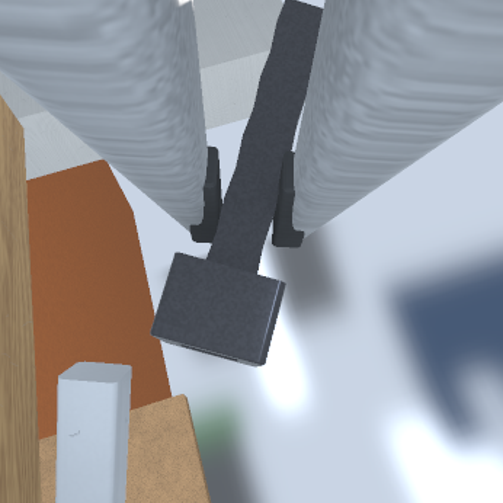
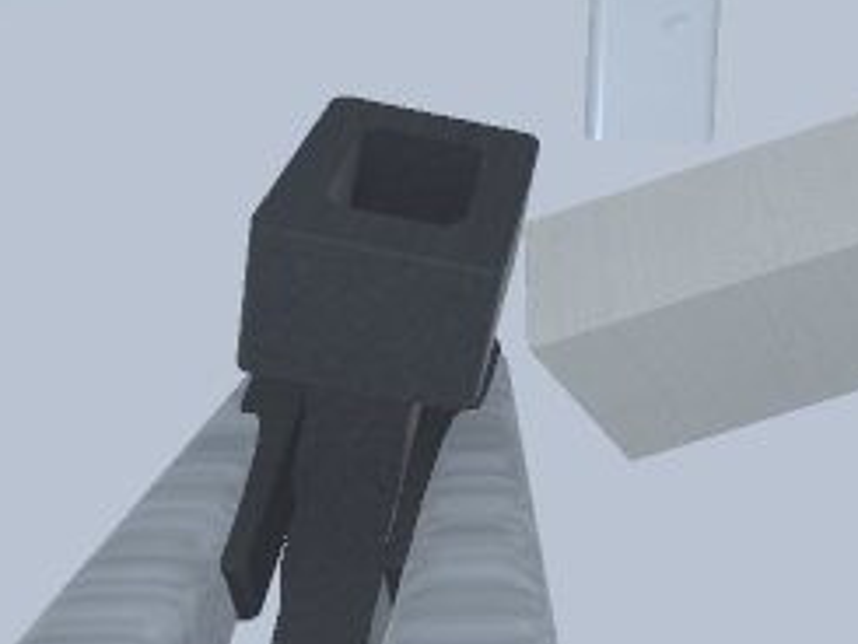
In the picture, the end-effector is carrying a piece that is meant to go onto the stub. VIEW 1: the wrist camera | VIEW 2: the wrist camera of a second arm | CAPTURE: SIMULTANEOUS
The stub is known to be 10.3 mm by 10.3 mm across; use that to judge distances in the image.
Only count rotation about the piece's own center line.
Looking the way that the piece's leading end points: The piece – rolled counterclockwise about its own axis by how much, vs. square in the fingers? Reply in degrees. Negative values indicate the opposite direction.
+2
